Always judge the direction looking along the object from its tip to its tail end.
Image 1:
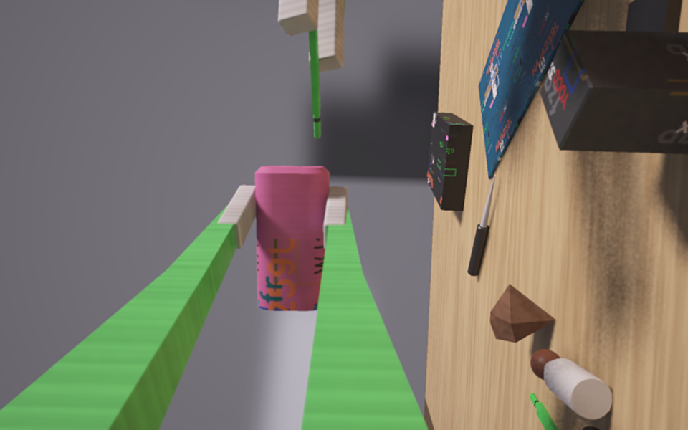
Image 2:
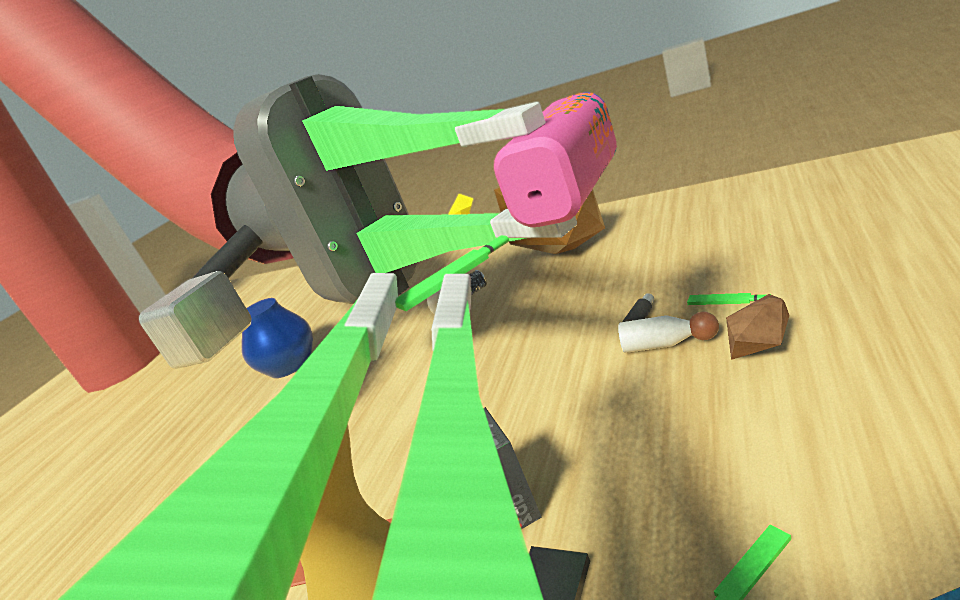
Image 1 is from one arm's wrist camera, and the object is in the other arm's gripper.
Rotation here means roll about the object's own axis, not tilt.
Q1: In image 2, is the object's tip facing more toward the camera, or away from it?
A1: away
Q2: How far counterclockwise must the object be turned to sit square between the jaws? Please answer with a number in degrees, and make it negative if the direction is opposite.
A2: 28
